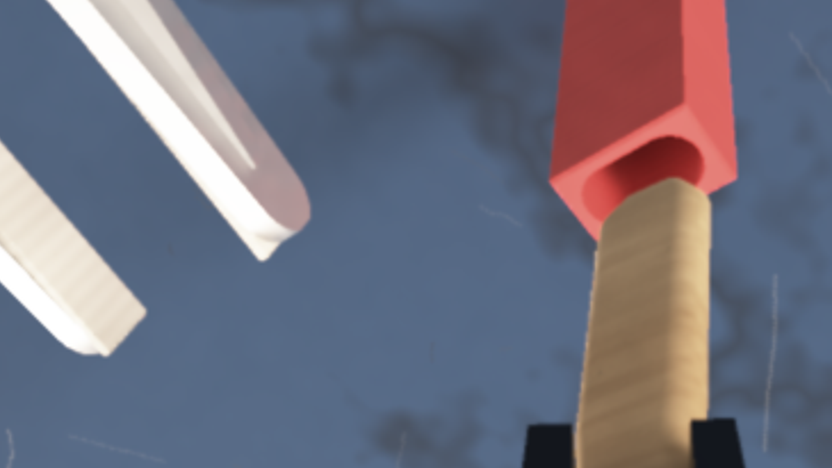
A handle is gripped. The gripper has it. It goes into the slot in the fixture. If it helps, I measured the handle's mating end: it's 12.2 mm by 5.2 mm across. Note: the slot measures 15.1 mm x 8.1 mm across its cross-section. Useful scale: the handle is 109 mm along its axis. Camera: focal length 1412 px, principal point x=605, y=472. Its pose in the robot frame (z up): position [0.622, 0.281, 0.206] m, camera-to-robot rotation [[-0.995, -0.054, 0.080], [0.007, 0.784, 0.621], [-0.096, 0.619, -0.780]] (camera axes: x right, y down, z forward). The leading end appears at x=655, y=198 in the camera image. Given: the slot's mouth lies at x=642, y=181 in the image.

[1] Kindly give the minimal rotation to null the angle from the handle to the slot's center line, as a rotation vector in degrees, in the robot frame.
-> [-1, -2, 0]
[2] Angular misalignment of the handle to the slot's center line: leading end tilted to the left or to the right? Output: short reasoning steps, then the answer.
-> Leading end at x=655, y=198
30 mm back along its center line: x=643, y=386
If it were straight, that would be at x=655, y=388
The difference has a component of 12.0 px to the left
At about 11.24 px/mm, that's 12.0 / 11.24 = 1.1 mm
Its back end leans asin(1.1 / 30) = 2° that way, so its leading end points to the right
Answer: right
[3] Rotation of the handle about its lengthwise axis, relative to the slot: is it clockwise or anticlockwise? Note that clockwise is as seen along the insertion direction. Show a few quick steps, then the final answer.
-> Across its leading end, its midline runs from x=625, y=212 to x=686, y=185
Matched to the slot, that would run from x=626, y=214 to x=685, y=183
So it's rolled about 4° clockwise
Answer: clockwise
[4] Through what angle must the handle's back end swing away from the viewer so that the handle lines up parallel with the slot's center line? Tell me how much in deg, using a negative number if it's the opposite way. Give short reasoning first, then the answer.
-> If it were straight, the handle would be seen about 34° from end-on
It's seen about 33° from end-on
Its back end leans 34 - 33 = 1° toward the viewer, so its leading end points away from the viewer
Answer: 1
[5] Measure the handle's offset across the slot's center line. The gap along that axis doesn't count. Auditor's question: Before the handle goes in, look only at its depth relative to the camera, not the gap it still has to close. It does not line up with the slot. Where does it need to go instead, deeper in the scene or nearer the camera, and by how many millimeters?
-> Deeper in the scene, 5.7 mm
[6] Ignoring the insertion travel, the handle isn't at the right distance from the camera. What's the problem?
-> It's too close to the camera.
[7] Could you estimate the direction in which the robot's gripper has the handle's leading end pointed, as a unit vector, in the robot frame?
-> [0.03, -0.10, -0.99]
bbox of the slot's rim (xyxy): [581, 134, 705, 224]
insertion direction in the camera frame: [0.03, -0.70, 0.71]
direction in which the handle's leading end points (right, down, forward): [0.06, -0.69, 0.72]
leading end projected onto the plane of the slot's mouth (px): x=655, y=137
